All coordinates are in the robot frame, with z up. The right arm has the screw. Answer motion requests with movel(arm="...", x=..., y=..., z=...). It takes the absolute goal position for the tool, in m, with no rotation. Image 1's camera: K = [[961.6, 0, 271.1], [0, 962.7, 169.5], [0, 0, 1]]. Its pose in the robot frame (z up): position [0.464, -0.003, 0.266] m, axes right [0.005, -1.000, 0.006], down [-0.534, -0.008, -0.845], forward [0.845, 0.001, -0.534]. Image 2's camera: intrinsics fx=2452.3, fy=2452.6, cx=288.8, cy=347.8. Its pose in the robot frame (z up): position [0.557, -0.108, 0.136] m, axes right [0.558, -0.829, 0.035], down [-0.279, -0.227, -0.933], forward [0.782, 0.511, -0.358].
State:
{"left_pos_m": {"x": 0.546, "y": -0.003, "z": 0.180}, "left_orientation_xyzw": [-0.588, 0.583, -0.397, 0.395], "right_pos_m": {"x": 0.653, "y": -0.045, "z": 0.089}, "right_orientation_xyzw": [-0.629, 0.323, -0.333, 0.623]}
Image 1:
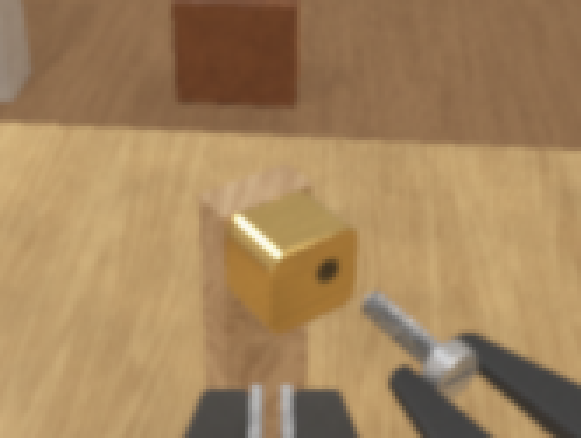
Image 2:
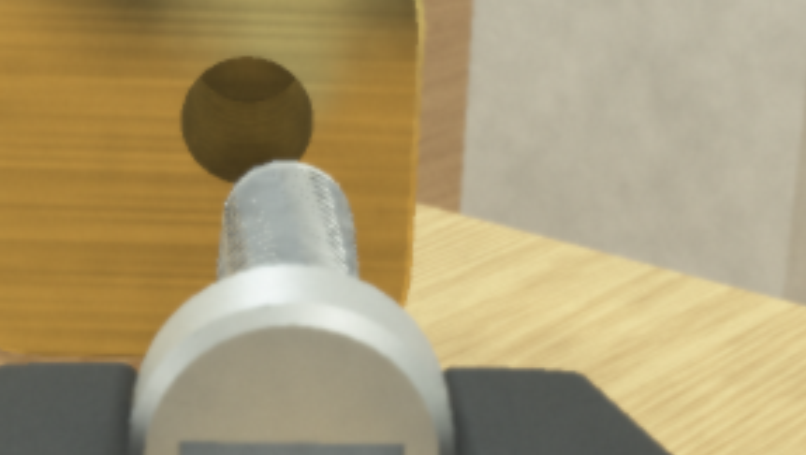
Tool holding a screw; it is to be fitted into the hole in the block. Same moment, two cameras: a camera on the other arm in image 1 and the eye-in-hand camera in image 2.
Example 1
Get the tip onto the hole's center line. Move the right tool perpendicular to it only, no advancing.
movel(arm="right", x=0.652, y=-0.043, z=0.090)
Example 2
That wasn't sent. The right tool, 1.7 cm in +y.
movel(arm="right", x=0.653, y=-0.028, z=0.089)
